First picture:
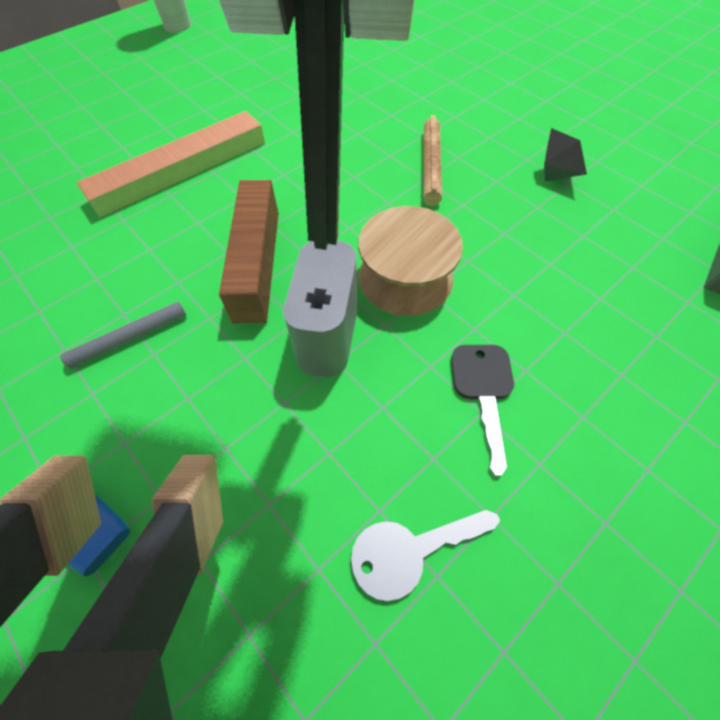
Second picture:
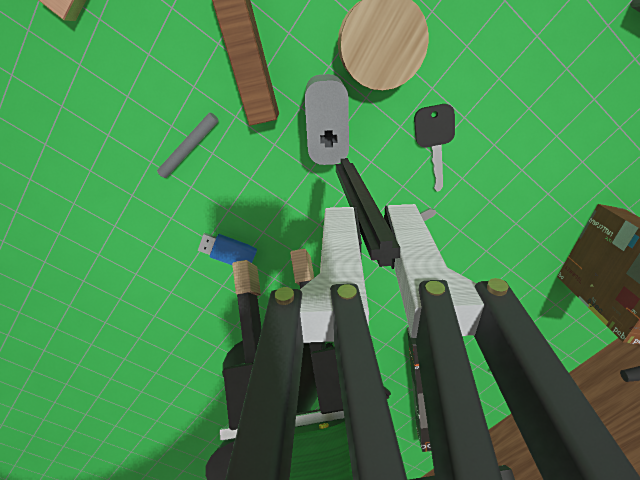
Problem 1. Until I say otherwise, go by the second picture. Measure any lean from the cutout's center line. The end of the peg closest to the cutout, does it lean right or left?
It leans left.
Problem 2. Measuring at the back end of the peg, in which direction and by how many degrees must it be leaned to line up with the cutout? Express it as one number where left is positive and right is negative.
+4°
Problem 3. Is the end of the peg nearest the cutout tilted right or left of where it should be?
left
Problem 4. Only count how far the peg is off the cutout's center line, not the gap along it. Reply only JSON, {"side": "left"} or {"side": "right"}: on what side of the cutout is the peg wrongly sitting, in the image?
{"side": "right"}
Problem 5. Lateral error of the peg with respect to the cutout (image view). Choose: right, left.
Right
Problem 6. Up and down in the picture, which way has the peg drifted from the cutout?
Down
